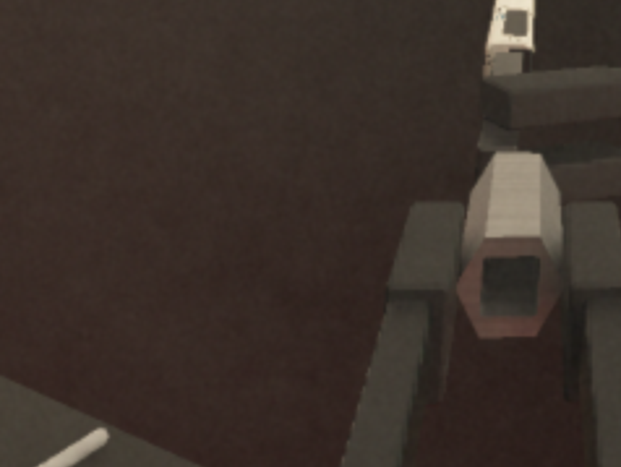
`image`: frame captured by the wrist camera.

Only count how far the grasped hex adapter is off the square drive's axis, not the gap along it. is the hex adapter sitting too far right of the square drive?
yes

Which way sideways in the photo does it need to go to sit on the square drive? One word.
left

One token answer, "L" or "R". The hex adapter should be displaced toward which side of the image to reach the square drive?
L
